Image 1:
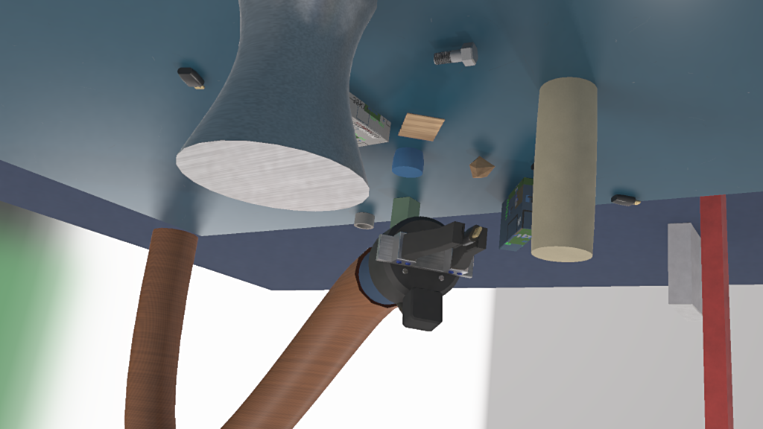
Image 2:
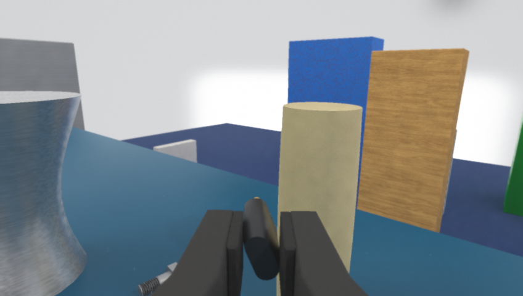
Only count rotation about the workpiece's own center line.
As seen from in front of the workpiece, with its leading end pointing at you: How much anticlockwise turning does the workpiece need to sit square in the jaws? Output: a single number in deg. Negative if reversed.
+21
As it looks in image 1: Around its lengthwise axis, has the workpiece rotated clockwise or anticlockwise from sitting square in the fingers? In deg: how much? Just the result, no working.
Clockwise, 21°
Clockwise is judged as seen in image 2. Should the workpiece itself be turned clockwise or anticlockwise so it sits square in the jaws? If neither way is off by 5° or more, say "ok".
Clockwise
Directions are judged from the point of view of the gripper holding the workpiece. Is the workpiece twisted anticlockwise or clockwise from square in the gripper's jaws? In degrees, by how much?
Anticlockwise, 21°
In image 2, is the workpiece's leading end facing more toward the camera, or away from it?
Away
